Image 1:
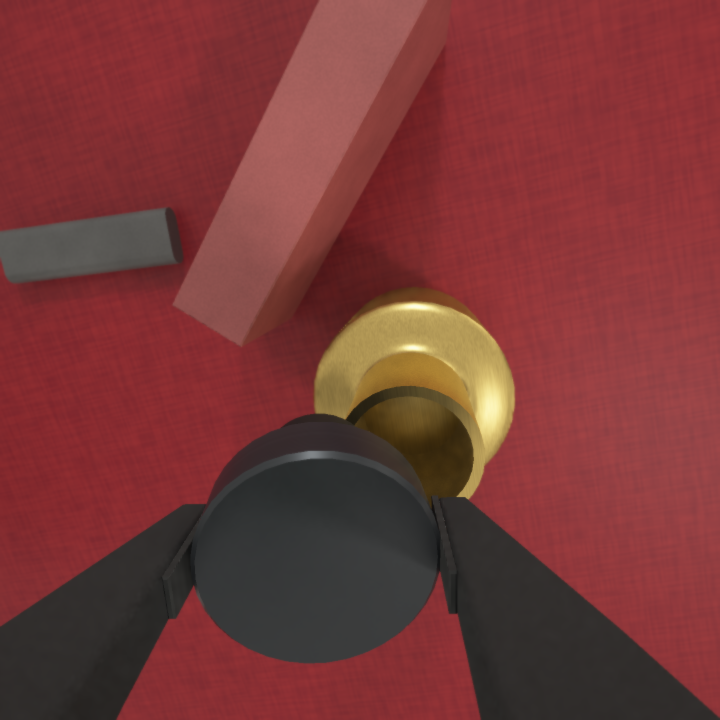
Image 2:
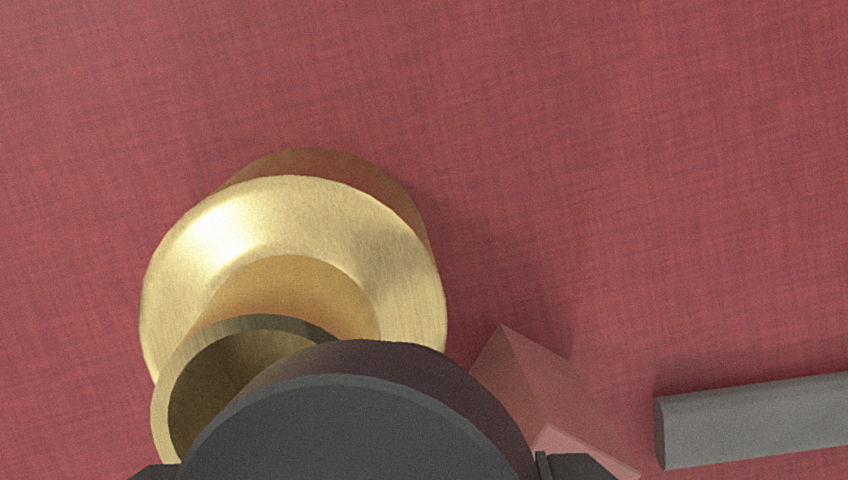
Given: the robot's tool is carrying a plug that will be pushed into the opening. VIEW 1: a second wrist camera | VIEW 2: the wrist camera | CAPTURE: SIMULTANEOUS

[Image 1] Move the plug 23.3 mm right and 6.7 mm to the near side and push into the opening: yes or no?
No. Swing the plug's tail end 11.8° left, pivoting on its leading end. Then make that move, and guide it straight in.
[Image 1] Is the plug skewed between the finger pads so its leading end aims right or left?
Left
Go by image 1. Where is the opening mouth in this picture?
(409, 456)
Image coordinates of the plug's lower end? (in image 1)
(318, 463)
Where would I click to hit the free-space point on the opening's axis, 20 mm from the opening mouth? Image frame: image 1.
(407, 493)
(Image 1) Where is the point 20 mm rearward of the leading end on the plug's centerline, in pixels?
(318, 505)
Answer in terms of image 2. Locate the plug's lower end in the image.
(402, 421)
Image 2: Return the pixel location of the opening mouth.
(265, 420)
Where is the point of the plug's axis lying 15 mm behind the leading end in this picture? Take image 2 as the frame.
(386, 462)
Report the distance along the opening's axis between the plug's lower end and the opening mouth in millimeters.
4.3 mm
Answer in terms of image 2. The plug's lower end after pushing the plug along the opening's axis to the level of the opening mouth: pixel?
(402, 410)
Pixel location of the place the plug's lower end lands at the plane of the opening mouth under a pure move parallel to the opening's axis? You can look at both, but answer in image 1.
(321, 456)
